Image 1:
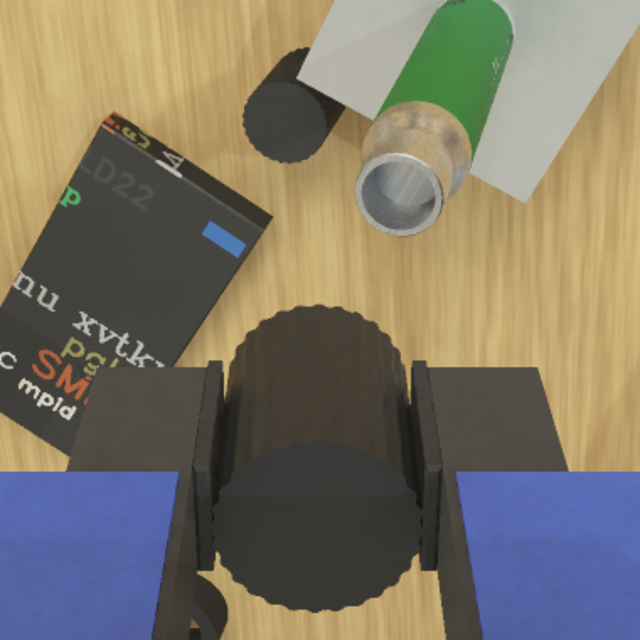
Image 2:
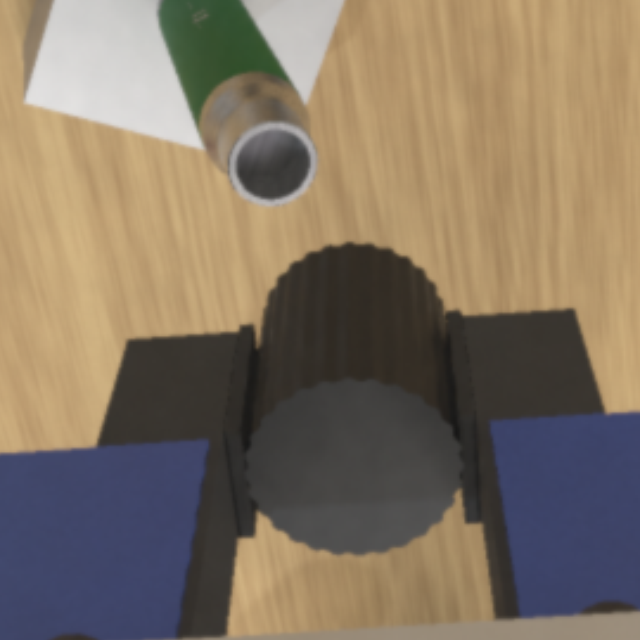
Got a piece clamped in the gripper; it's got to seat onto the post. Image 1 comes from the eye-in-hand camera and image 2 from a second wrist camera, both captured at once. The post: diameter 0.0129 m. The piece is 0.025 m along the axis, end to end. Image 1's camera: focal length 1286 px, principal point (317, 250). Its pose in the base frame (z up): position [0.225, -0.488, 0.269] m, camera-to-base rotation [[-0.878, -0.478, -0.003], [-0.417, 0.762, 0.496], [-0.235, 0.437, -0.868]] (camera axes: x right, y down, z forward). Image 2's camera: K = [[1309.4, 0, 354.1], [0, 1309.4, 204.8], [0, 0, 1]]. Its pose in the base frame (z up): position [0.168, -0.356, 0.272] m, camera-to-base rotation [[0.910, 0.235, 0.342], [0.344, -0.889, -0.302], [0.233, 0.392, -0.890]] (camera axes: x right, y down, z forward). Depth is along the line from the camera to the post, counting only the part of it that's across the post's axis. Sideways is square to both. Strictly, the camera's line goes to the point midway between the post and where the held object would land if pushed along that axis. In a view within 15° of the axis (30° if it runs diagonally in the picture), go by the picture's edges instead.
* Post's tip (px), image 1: (398, 196)
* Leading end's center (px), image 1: (317, 382)
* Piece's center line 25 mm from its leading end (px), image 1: (316, 528)
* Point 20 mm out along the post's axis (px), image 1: (369, 259)
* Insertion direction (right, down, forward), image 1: [0.24, -0.44, 0.87]
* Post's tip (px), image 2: (273, 164)
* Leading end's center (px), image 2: (354, 323)
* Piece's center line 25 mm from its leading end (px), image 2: (354, 469)
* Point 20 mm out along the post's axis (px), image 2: (301, 223)
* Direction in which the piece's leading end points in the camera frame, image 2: [0.00, -0.44, 0.90]
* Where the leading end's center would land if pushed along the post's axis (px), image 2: (272, 158)
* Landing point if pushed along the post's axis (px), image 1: (397, 202)
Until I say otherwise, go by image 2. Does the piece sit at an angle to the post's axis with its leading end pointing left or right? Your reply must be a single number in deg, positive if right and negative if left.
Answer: +13
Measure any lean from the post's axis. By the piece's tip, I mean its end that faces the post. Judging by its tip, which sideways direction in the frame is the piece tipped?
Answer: Right
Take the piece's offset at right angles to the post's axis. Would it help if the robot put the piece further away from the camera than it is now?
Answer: Yes
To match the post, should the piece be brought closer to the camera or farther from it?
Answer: Farther
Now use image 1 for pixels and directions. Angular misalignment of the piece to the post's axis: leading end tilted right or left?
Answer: Left
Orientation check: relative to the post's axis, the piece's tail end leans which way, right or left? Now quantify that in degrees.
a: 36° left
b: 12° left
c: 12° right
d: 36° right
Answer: c
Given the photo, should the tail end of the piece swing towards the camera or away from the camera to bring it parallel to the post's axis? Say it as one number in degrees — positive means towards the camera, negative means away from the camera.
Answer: -6
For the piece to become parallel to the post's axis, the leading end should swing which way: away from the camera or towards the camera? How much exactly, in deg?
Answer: Towards, 6°
